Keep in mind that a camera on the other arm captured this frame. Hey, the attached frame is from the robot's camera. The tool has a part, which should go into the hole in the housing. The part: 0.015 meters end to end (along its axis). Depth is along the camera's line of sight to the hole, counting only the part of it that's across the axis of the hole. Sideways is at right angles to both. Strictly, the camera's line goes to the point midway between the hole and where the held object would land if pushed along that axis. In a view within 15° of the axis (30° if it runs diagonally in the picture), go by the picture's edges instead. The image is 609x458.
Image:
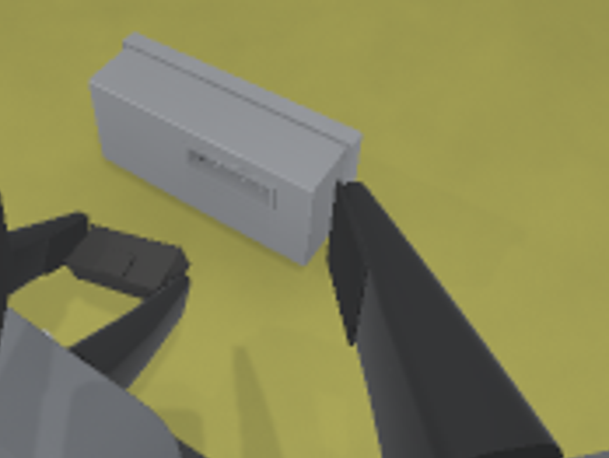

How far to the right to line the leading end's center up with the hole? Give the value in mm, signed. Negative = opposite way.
+6.0
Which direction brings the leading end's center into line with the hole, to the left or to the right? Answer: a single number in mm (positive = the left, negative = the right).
-6.0
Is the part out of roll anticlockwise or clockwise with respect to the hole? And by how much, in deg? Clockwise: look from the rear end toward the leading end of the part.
13° anticlockwise
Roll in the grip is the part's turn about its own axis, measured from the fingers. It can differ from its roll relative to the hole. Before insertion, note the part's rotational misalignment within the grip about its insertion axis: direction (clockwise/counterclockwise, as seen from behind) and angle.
Counterclockwise, 13°
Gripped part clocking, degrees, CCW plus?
+13°
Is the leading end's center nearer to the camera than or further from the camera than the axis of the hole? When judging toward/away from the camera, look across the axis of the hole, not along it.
Nearer
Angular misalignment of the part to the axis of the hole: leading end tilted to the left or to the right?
Left
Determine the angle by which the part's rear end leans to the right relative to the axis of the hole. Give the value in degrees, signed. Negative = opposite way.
+11
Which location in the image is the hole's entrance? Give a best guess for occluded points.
[227, 176]
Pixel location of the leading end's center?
[140, 243]
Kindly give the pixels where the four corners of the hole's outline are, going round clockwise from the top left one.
[186, 147], [269, 189], [269, 207], [188, 165]
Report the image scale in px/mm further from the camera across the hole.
1.6
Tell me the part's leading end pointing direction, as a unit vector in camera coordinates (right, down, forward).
[0.47, -0.69, 0.55]
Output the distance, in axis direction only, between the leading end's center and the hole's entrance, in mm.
43.8
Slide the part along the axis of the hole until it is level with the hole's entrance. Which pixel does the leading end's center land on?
[224, 152]
